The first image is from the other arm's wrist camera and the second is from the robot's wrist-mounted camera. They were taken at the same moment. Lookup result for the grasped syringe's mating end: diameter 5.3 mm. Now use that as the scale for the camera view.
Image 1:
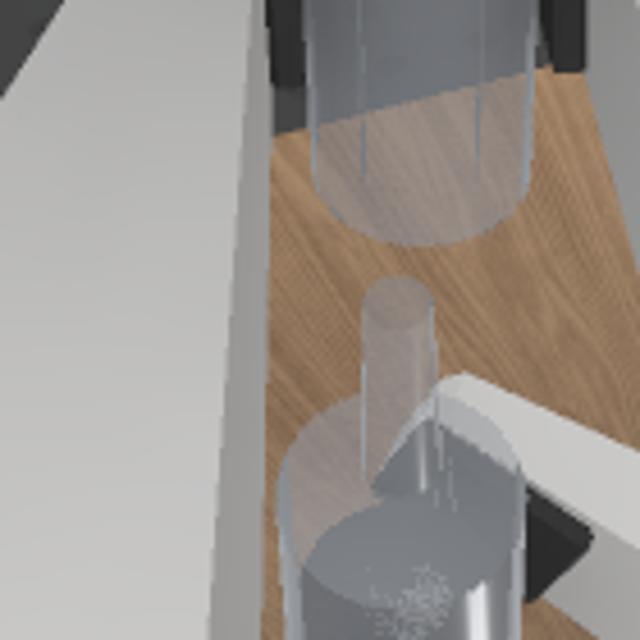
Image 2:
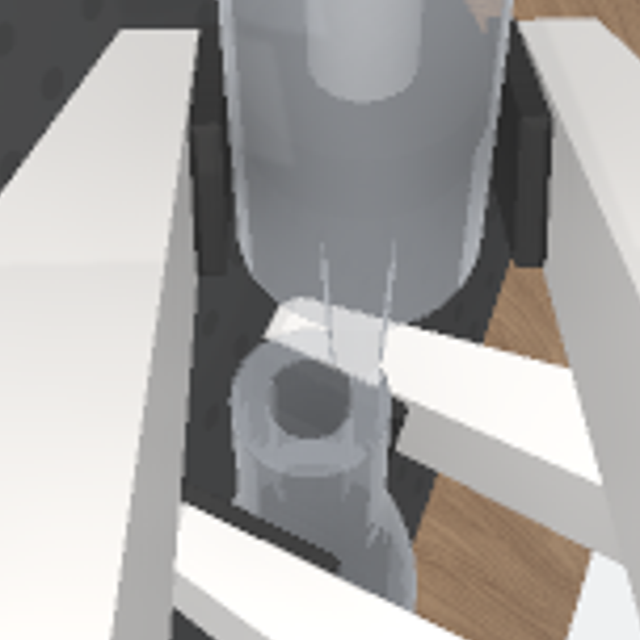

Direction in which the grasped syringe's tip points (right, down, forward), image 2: [0.02, 0.68, 0.73]
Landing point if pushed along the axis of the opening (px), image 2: (354, 396)

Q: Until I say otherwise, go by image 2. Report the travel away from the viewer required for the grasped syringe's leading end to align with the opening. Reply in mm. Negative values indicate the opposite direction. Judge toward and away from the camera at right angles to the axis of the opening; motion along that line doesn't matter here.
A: -0.2

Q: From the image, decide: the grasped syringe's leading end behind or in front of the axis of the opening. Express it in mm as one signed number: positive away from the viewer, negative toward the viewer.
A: +0.2
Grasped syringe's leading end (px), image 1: (398, 302)
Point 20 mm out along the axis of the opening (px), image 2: (308, 266)
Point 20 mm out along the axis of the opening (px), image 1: (422, 396)
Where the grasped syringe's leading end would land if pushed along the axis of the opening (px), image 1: (397, 209)
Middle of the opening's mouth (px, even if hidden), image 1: (421, 170)
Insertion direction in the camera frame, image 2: [0.02, 0.68, 0.73]
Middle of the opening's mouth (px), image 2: (310, 398)
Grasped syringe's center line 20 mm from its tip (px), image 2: (359, 203)
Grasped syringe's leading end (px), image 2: (356, 350)

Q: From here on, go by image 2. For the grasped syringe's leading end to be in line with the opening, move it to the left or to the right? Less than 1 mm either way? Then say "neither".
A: Left

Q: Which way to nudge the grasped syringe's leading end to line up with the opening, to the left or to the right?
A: Left

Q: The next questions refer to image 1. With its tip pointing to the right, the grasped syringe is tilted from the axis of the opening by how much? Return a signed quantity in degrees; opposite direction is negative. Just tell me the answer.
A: 0
